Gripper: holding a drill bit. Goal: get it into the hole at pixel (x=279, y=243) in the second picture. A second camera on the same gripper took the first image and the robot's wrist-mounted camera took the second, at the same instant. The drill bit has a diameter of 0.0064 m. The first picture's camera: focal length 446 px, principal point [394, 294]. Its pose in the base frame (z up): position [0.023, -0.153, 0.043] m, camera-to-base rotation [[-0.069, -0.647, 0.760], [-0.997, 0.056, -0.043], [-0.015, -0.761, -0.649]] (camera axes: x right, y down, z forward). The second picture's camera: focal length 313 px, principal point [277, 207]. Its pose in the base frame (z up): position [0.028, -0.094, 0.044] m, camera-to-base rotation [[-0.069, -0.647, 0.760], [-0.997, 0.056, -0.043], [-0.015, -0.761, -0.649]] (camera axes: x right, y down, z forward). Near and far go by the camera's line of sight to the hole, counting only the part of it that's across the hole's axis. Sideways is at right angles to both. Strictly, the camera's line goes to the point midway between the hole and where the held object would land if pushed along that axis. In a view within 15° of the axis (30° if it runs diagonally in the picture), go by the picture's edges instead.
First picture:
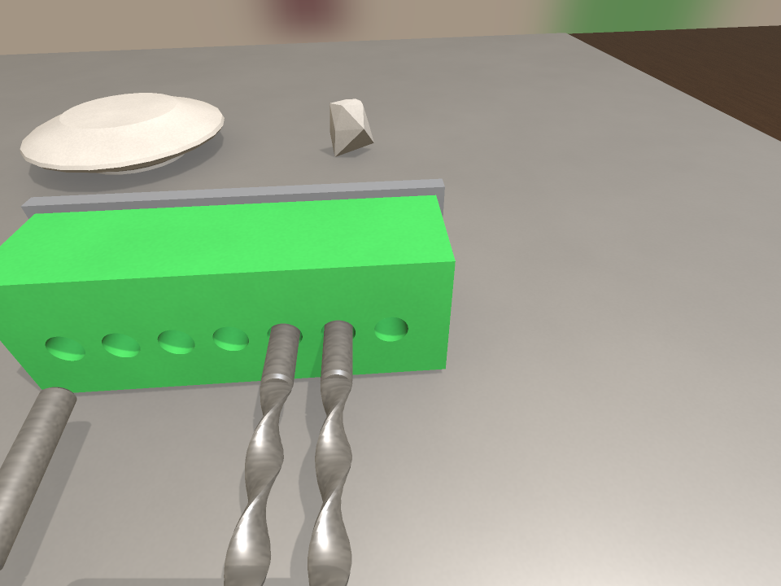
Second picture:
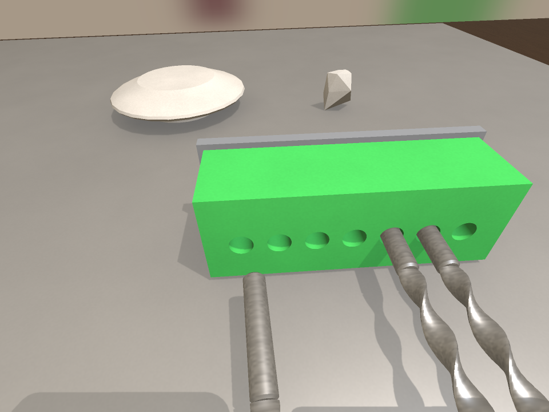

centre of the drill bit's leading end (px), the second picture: [253, 277]
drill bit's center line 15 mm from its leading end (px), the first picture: [24, 467]
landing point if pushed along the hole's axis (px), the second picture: [253, 247]
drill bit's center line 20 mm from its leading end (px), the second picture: [260, 348]

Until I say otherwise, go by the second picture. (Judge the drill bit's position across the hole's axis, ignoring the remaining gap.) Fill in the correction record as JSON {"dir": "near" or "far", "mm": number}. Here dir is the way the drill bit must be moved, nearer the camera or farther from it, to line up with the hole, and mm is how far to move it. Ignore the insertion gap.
{"dir": "near", "mm": 1.2}

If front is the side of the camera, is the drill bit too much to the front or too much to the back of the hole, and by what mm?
Too much to the back, 1.2 mm.

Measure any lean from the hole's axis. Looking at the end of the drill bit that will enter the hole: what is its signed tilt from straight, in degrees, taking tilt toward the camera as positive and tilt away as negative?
4°

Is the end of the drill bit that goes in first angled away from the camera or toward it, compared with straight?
toward

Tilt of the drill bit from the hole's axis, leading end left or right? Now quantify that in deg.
left, 3 degrees

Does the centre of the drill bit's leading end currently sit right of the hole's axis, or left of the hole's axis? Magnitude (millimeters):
left, 8.1 mm
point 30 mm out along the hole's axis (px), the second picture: [288, 335]
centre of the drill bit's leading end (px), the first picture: [59, 394]
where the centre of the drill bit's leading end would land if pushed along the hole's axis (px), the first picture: [85, 351]
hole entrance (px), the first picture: [121, 345]
